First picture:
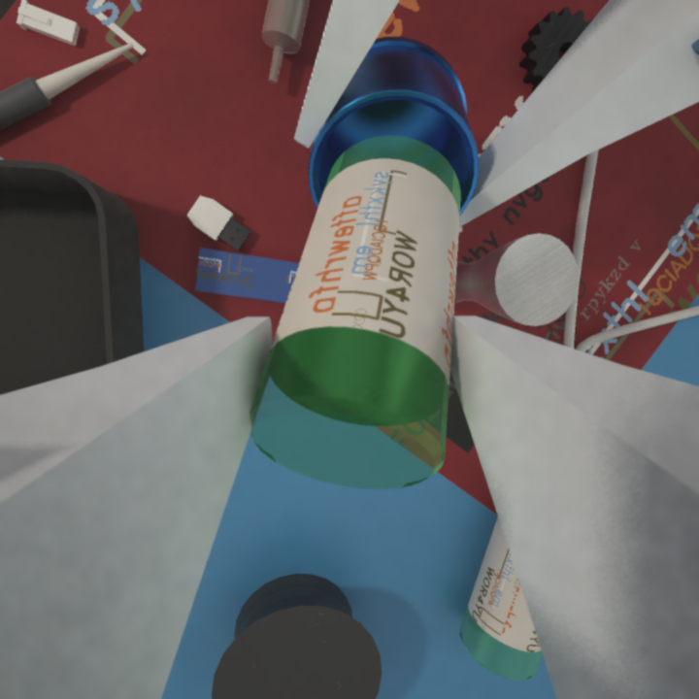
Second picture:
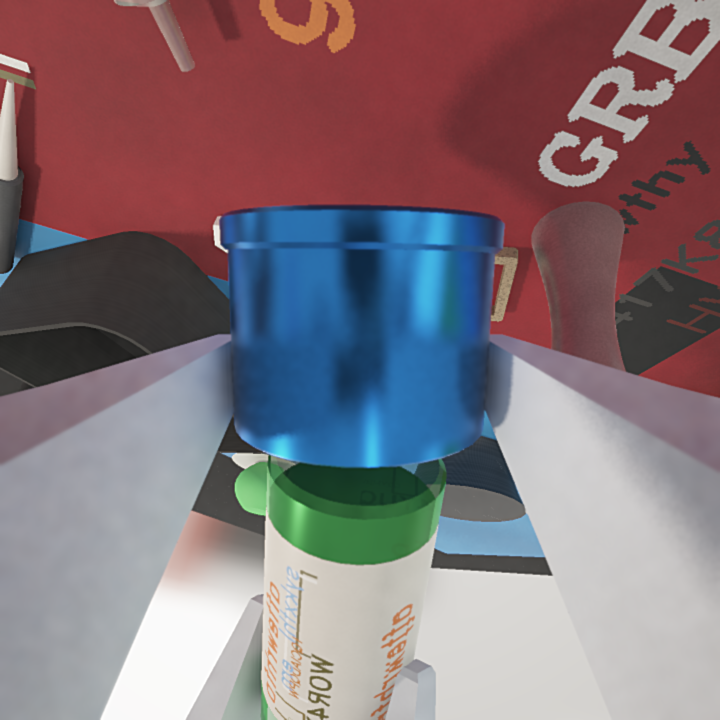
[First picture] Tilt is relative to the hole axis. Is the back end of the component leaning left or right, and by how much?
Left, 9°
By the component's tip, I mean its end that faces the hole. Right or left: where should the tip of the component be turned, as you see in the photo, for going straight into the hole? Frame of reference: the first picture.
left
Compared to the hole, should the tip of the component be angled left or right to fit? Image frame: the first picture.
Left.
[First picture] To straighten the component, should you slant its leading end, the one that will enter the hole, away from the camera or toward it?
away
